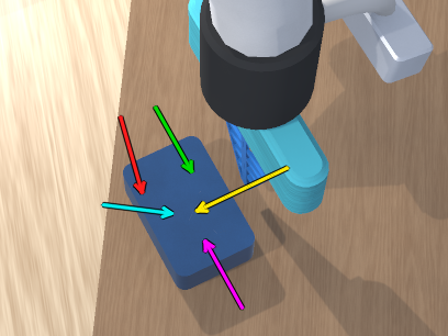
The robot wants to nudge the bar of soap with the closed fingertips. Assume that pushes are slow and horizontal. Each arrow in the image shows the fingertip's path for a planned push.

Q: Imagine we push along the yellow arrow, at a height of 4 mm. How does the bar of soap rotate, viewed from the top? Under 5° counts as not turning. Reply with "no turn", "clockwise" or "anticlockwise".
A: no turn
